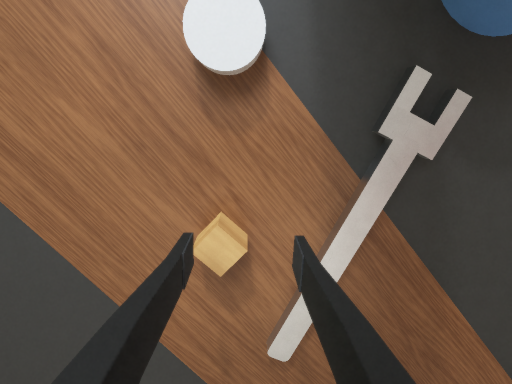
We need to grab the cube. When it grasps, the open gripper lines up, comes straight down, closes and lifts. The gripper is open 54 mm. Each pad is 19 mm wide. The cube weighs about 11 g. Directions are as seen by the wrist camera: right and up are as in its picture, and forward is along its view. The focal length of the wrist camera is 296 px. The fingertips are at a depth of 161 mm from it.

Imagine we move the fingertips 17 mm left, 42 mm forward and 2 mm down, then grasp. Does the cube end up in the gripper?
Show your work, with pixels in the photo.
Open fingertips: (182, 240) and (261, 242)
Their height above the table: 14 mm
Way in: clear.
The fingers overlap it by 12 mm from their tips.
Width at the pads: 36 mm
Once gripped, the pads press on it head-on.
Weight: about 11 g
Center of mass: (220, 243), 2 mm horizontally from the middle of where it's gripped
The pads can hold that.
Answer: Yes.

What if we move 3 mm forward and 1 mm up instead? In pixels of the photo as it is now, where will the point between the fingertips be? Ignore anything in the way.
(243, 247)

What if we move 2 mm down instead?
(243, 253)
